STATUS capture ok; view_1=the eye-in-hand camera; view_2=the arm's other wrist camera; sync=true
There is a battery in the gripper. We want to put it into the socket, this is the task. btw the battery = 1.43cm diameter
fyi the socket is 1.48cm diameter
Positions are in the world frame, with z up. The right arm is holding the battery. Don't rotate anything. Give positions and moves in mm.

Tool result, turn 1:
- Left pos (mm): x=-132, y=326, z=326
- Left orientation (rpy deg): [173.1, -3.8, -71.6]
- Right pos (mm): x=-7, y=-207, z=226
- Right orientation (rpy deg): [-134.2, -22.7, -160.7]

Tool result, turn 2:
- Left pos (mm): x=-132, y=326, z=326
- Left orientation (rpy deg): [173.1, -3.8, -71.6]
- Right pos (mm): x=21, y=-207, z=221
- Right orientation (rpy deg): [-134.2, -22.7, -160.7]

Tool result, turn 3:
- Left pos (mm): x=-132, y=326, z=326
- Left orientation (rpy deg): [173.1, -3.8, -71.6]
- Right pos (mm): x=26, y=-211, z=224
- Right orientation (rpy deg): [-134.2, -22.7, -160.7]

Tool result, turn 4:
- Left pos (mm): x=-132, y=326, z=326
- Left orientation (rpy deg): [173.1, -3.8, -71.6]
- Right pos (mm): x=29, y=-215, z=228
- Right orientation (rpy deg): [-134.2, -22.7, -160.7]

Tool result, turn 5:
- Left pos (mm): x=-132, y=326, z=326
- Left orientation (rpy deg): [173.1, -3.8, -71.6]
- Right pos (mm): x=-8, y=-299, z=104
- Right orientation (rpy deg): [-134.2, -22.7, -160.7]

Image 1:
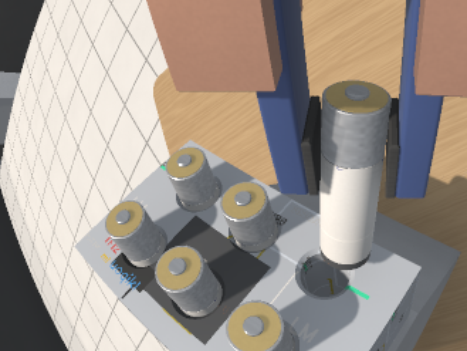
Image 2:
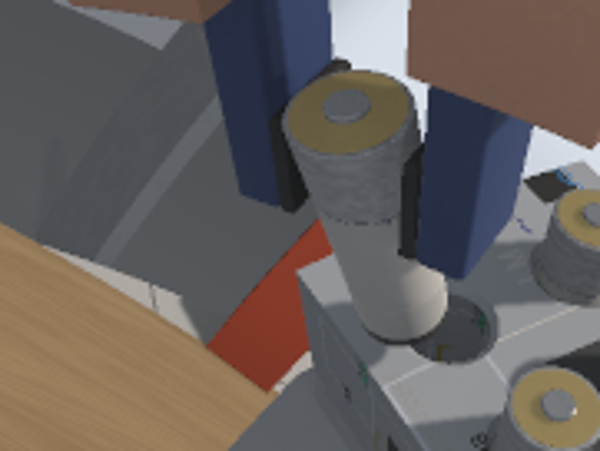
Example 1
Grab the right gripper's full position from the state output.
x=-8, y=-299, z=104
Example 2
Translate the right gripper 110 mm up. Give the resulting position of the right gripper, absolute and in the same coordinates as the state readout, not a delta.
x=-8, y=-299, z=214
